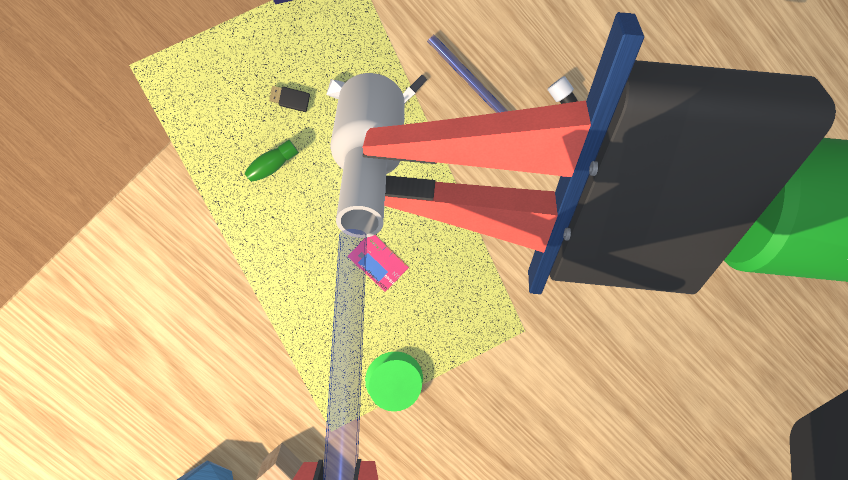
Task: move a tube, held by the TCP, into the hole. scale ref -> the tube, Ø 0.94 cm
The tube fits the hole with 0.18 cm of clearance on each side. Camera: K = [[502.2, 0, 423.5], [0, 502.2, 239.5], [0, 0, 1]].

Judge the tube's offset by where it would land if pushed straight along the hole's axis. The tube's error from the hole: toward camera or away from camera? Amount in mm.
Away from camera, 0.8 mm.
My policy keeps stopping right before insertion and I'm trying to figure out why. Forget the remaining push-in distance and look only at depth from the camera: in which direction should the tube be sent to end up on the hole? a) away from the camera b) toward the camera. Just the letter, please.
b
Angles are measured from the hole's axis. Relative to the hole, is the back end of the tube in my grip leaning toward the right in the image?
Yes
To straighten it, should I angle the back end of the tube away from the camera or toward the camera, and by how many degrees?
Toward the camera, 15 degrees
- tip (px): [353, 235]
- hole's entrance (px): [359, 222]
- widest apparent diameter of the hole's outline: 38 px
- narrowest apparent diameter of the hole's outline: 25 px
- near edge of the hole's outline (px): [361, 209]
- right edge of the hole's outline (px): [378, 224]
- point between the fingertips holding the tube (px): [341, 474]
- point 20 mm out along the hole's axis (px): [355, 268]
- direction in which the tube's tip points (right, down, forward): [-0.01, -0.90, 0.43]
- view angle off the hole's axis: 48°
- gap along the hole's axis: 5.4 mm
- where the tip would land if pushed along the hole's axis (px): [354, 223]
